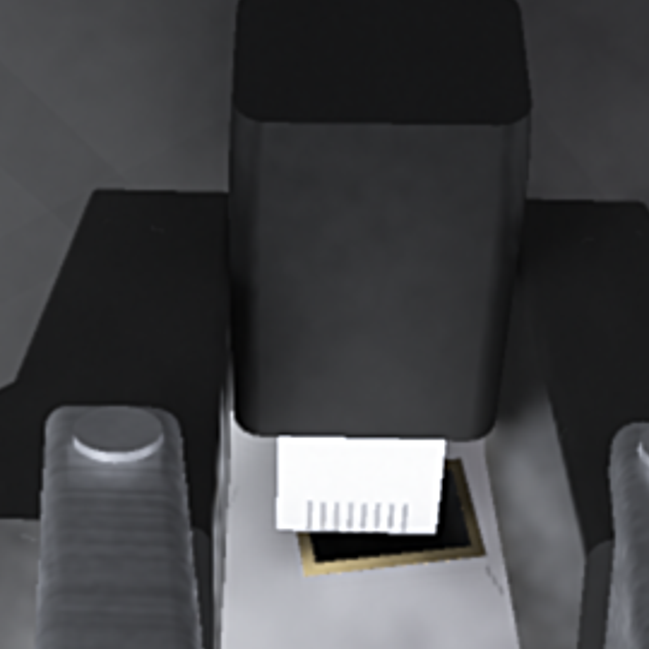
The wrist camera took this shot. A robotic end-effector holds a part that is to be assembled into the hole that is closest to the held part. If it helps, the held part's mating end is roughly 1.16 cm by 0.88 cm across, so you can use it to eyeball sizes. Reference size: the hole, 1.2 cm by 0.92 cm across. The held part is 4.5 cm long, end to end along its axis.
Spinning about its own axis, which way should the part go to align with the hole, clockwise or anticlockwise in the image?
It should go anticlockwise.
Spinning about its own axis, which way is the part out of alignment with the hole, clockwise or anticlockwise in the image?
It's out clockwise.
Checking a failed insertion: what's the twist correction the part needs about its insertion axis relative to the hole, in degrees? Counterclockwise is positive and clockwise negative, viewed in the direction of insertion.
9°
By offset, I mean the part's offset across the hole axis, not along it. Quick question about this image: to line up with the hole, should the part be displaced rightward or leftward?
It should be displaced rightward.
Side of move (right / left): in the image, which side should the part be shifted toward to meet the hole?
Right
